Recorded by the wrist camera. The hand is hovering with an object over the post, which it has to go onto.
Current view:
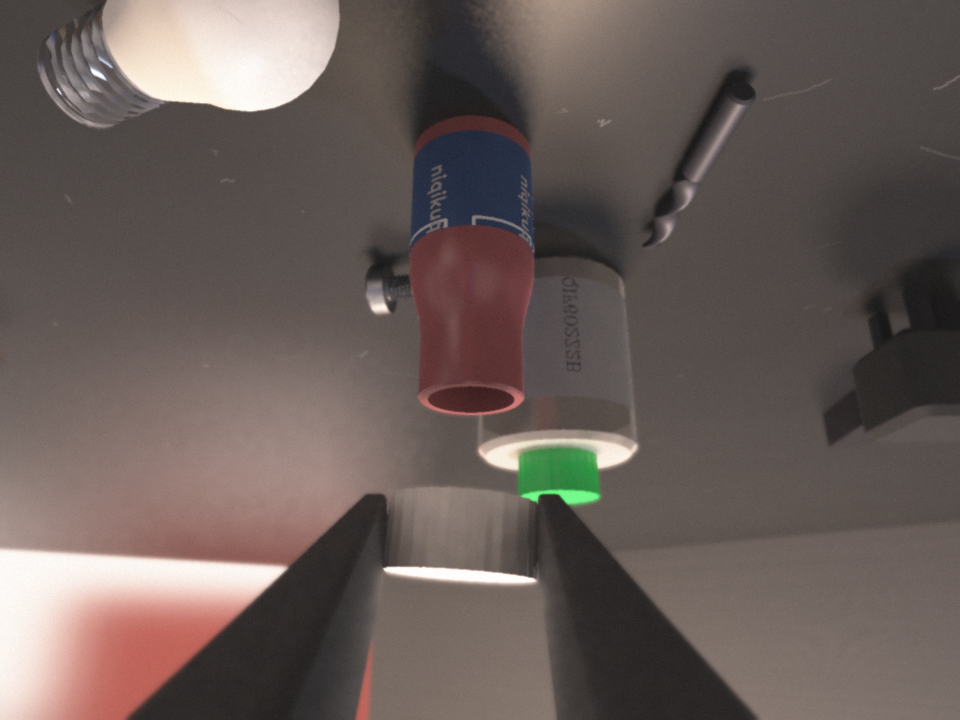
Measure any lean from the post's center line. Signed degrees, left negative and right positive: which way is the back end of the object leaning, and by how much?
-3.8°
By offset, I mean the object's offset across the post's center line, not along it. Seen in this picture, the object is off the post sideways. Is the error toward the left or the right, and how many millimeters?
Toward the left, 1.1 mm
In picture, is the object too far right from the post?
No
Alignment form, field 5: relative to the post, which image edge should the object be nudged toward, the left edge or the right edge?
Right edge
